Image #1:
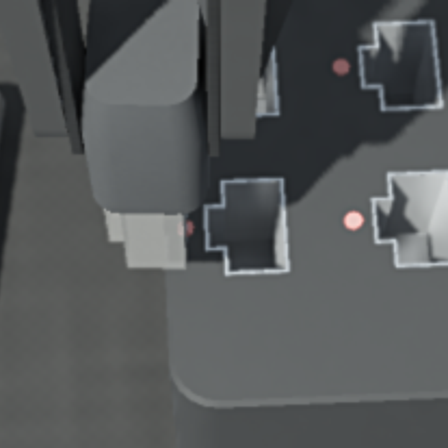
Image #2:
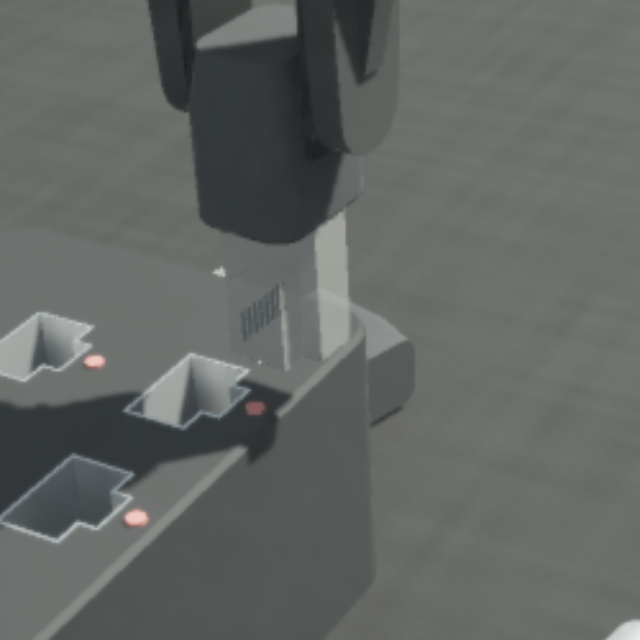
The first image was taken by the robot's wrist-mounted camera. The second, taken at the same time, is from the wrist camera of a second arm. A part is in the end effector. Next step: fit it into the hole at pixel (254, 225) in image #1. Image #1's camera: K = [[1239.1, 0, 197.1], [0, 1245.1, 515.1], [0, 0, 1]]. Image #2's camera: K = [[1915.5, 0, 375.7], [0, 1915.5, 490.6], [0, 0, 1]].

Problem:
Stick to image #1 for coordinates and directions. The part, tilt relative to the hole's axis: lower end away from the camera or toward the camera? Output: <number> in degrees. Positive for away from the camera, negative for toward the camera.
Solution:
0.0

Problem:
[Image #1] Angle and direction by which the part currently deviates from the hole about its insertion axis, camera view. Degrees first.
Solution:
3.7° clockwise

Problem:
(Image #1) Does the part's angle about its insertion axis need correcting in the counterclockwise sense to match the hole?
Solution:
Yes.

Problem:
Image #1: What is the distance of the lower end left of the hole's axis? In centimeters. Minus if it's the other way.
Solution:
+1.14

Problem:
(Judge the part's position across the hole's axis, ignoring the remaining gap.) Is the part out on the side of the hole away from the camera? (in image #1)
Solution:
No
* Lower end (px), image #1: (158, 222)
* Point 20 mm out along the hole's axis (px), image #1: (260, 133)
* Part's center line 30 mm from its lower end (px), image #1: (144, 61)
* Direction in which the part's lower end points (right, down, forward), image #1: [0.01, 0.27, 0.96]
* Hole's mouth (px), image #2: (187, 390)
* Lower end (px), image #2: (291, 338)
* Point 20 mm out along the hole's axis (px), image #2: (168, 222)
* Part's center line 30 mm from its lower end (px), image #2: (272, 62)
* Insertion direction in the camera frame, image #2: [0.04, 0.81, 0.59]
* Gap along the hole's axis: 0.77 cm
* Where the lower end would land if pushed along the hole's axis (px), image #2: (296, 401)
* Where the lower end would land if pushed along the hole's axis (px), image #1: (161, 254)
